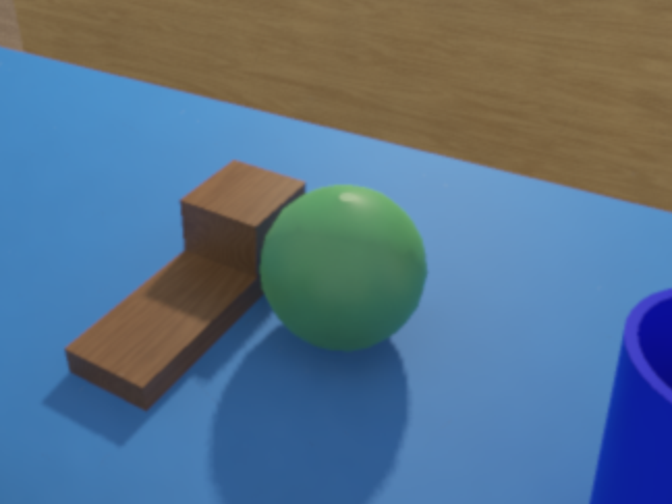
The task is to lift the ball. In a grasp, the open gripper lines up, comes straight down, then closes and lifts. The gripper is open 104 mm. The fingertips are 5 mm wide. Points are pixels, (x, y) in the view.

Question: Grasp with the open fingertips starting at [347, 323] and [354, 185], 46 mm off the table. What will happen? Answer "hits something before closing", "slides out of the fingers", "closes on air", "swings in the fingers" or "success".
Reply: success
